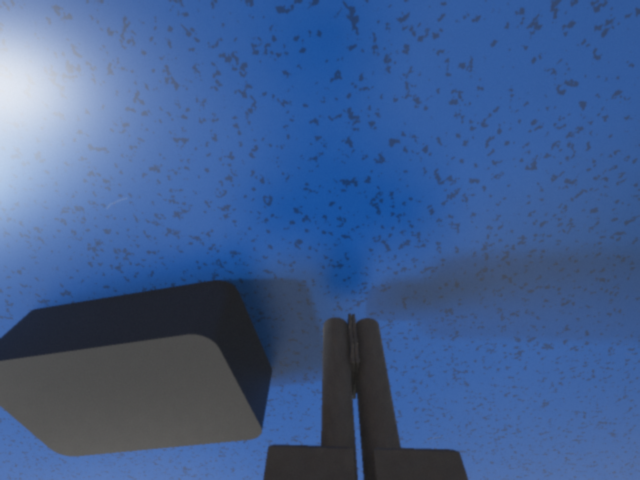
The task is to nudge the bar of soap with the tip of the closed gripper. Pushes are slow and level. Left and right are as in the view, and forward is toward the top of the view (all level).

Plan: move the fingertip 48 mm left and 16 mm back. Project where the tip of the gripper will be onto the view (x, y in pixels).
[211, 361]

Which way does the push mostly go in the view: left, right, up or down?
left

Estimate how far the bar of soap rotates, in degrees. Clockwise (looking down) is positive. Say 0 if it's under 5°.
0
